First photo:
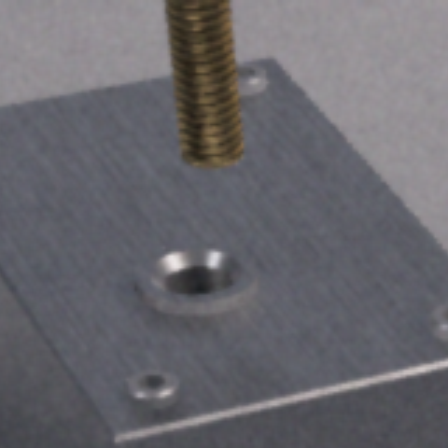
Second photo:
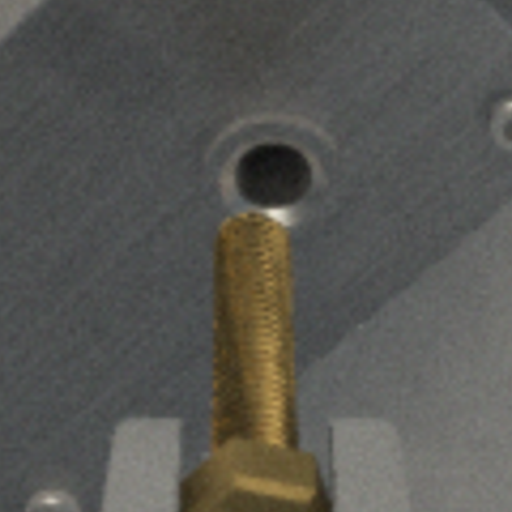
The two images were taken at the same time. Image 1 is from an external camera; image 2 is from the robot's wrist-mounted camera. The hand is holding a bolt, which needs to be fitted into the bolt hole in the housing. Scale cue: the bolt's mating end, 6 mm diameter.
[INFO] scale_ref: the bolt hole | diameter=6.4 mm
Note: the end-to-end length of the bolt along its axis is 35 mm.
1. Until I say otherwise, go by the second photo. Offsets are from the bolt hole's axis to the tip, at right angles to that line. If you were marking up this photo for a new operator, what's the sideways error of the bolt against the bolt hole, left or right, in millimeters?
Left, 1.7 mm

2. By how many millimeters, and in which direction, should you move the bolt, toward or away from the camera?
1.9 mm away from the camera
